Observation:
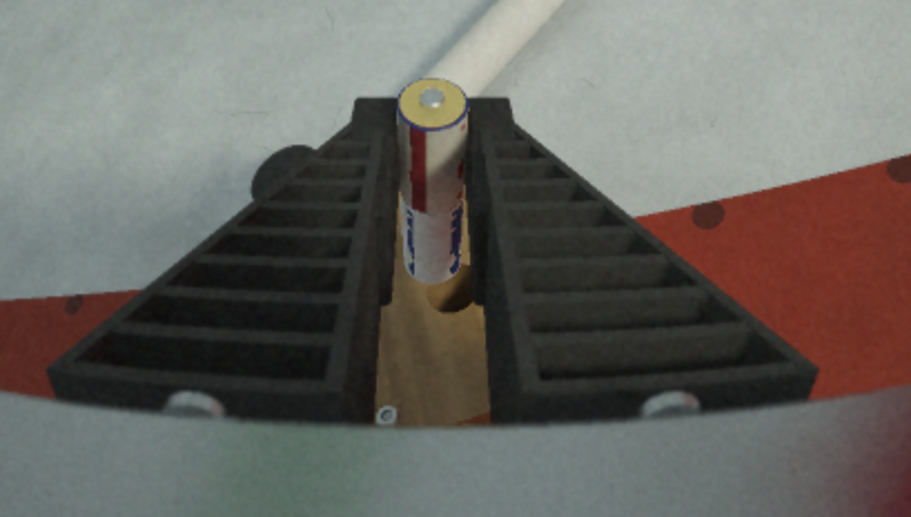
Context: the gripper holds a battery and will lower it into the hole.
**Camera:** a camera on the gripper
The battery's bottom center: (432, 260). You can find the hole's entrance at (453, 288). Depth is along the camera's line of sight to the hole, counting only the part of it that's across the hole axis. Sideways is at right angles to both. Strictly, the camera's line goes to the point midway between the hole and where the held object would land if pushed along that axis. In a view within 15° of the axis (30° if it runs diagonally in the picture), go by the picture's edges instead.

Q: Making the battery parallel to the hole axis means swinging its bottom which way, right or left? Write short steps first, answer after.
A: Bottom at (432, 260)
30 mm back along its center line: (432, 161)
If it were straight, that would be at (363, 167)
The difference has a component of 57.9 px right
At about 6.31 px/mm, that's 57.9 / 6.31 = 9.2 mm
Its rear end leans asin(9.2 / 30) = 18° that way, so its bottom points left
So: right

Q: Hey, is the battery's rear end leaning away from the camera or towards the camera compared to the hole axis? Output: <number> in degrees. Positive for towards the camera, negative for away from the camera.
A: 12

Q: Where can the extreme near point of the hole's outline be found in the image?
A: (467, 306)

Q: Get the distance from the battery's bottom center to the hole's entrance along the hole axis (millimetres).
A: 11.0 mm

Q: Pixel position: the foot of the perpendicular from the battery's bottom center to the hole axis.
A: (432, 260)

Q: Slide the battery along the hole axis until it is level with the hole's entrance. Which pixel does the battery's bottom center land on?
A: (452, 288)

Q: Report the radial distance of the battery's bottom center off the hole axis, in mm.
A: 0.1 mm
